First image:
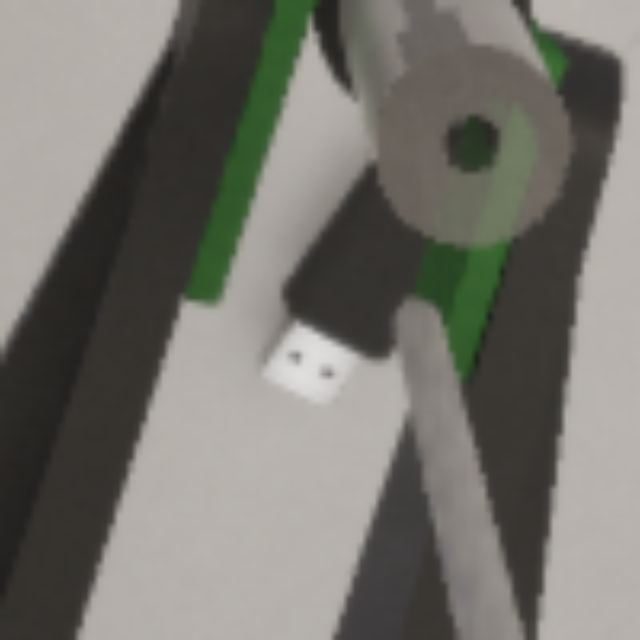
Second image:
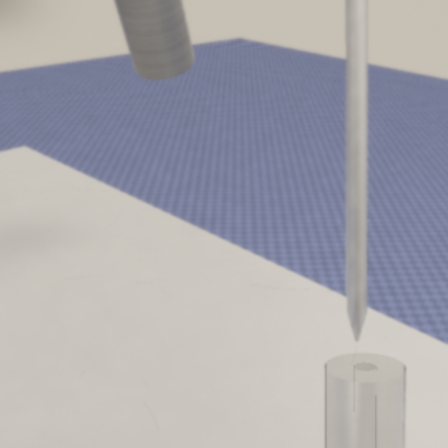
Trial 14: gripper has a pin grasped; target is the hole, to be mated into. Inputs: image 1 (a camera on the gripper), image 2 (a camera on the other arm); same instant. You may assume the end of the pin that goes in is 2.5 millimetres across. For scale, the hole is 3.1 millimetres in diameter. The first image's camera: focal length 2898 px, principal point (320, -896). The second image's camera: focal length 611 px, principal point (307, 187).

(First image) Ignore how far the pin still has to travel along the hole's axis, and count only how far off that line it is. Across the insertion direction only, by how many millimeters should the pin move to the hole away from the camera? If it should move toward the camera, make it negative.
-4.6 mm
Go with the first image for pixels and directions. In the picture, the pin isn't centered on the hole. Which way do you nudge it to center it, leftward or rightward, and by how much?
Rightward, 5.5 mm
